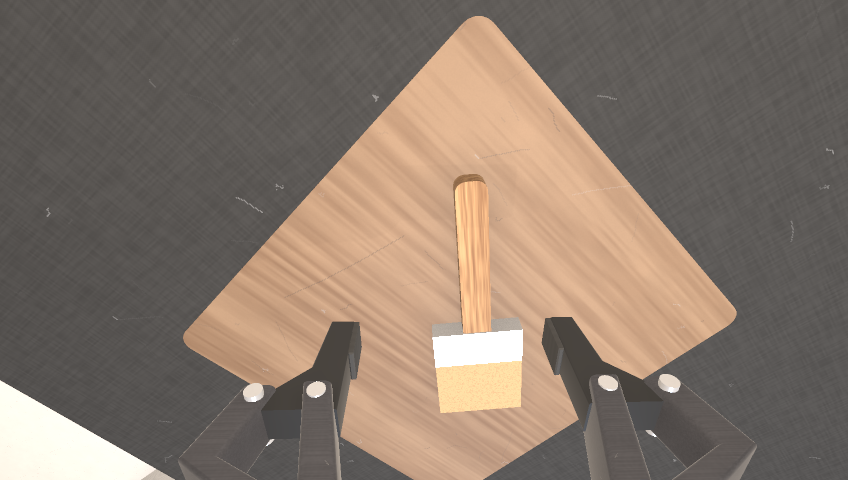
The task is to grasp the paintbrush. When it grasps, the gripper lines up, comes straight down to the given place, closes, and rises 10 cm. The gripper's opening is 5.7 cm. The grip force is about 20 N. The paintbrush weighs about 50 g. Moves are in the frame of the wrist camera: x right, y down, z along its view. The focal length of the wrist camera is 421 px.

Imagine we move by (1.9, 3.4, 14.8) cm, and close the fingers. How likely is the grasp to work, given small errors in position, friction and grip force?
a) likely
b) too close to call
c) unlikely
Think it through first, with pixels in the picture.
Open fingertips: (423, 335) and (509, 333)
Their height above the table: 0.5 cm
Way in: a finger hits the paintbrush at (512, 335).
Answer: c

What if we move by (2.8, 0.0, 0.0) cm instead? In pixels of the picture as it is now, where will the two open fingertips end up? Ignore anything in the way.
(451, 334) and (633, 330)

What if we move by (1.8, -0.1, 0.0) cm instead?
(417, 332) and (598, 328)

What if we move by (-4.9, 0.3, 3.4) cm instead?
(247, 322) and (393, 319)

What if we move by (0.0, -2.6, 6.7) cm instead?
(382, 246) and (502, 244)
